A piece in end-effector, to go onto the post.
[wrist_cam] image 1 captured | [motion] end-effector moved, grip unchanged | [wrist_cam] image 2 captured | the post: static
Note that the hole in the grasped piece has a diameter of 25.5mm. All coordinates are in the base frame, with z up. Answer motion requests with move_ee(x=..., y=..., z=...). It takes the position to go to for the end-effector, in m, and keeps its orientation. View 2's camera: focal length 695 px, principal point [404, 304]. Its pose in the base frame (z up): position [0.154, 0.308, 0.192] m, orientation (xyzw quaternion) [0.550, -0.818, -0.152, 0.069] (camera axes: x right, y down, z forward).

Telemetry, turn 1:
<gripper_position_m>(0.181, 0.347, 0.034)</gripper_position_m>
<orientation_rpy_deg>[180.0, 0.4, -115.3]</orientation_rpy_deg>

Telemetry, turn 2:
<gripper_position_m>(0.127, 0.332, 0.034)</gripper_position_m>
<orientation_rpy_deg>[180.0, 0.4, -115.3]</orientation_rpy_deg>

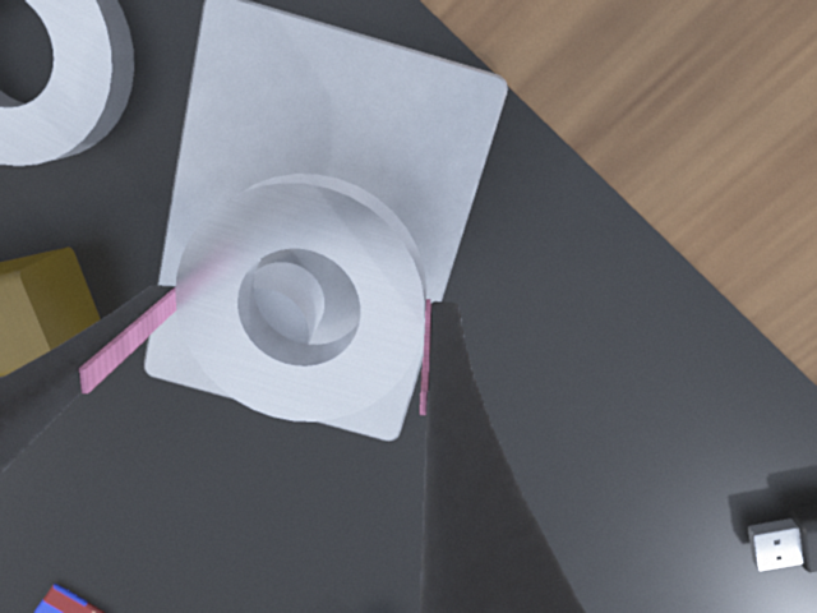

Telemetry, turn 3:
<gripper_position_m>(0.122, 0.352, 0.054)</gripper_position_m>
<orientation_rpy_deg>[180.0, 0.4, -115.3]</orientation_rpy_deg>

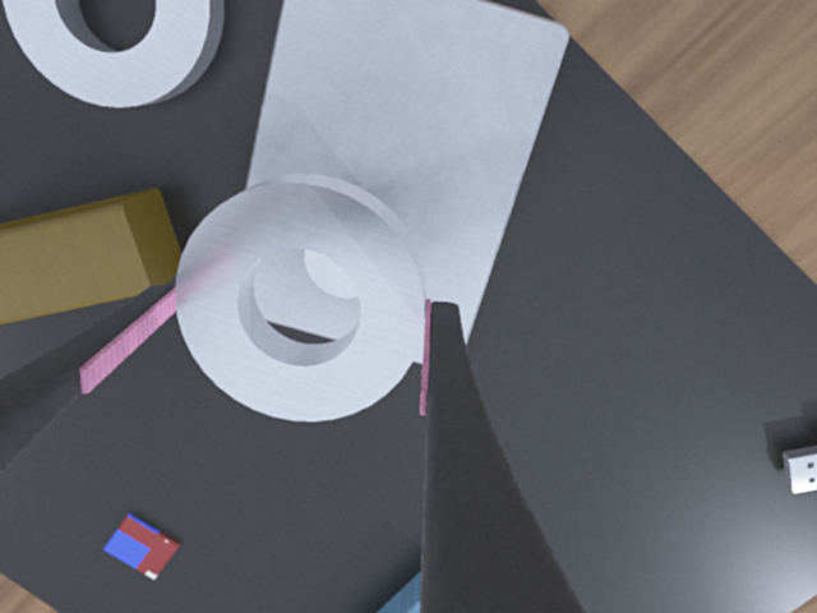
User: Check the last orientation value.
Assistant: [180.0, 0.4, -115.3]
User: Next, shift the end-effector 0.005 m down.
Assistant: move_ee(x=0.122, y=0.352, z=0.049)
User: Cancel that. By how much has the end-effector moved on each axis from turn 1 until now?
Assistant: (-0.059, 0.005, 0.020)
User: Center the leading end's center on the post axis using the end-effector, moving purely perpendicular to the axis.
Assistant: move_ee(x=0.121, y=0.347, z=0.054)
